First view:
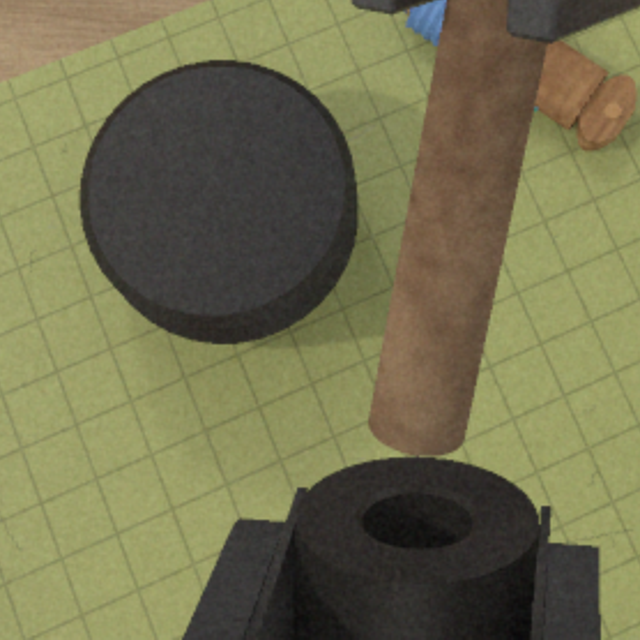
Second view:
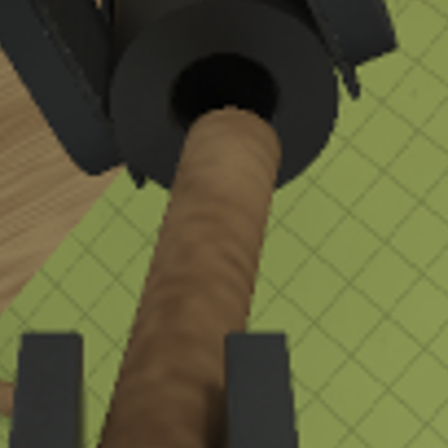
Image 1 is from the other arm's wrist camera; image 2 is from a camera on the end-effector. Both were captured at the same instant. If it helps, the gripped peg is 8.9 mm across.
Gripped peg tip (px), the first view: [416, 428]
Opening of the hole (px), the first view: [417, 515]
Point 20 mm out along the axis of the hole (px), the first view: [425, 313]
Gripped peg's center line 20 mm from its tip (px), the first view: [456, 230]
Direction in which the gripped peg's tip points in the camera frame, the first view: [-0.18, 0.92, 0.34]
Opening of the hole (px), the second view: [224, 104]
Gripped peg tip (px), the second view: [232, 150]
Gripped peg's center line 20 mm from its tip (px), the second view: [203, 272]
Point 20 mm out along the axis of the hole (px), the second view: [232, 217]
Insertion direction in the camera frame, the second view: [0.00, -0.61, 0.79]
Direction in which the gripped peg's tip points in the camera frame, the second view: [0.16, -0.60, 0.78]
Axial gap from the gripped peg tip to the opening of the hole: 9 mm
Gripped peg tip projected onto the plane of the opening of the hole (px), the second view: [229, 104]
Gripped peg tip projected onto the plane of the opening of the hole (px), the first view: [413, 514]
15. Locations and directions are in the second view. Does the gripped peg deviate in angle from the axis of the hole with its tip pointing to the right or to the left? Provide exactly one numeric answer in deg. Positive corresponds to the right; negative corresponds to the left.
9
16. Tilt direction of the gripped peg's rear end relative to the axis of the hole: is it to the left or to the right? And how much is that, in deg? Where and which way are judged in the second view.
9° left
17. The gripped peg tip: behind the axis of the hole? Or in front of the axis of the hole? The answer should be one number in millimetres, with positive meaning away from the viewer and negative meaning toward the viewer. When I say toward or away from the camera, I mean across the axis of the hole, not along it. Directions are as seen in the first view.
0
